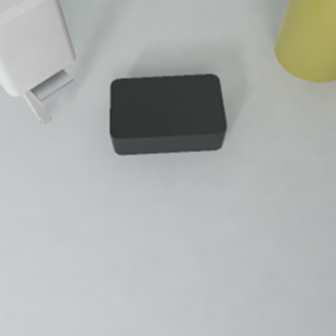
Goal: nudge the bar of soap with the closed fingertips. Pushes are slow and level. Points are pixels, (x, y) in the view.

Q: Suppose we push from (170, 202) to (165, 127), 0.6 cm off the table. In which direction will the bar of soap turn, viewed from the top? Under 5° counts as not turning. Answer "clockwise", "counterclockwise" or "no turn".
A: no turn

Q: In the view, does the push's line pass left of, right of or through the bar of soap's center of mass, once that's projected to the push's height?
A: Through it

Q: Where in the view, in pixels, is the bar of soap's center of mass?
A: (166, 114)

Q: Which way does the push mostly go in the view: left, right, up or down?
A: up
